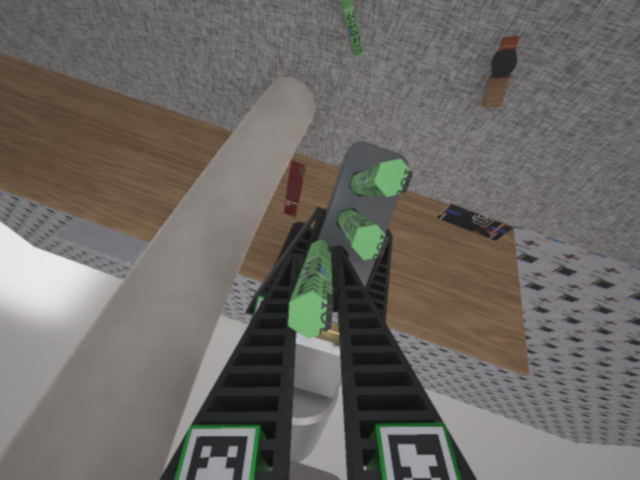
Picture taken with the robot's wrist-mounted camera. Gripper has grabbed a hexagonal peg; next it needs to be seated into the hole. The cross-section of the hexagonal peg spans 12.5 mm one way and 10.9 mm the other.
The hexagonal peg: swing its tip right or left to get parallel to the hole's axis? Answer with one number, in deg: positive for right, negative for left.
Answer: -2

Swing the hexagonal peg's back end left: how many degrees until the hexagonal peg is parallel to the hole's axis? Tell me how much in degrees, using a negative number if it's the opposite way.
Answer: -2

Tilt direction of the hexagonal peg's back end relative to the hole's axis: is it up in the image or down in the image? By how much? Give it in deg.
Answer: Up, 2°

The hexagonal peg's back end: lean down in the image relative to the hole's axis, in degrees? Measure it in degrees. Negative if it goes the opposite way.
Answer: -2

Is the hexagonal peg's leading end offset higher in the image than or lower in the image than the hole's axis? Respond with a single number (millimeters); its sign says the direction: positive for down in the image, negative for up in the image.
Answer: -4.3

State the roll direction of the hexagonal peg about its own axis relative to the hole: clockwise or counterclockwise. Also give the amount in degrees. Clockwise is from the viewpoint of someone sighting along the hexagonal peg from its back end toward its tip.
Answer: Counterclockwise, 14°

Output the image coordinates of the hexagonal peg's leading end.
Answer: (320, 249)

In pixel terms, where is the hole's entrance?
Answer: (337, 257)

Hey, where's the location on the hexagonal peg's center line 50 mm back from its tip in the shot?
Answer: (317, 271)

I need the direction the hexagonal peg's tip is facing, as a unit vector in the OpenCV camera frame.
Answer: [0.03, -0.14, 0.99]

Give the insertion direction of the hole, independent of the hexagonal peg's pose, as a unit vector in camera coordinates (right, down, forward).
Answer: [0.00, -0.17, 0.99]

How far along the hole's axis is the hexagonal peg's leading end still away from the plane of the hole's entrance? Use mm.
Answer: Can't tell exactly from nearly end-on: about 0 to 5 mm. A side view would help.

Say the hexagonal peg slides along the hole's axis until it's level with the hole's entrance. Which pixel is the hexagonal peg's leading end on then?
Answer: (320, 249)

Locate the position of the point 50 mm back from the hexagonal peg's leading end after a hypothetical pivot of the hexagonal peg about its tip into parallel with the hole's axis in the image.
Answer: (320, 275)

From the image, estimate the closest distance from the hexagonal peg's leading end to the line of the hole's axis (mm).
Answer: 10.4 mm
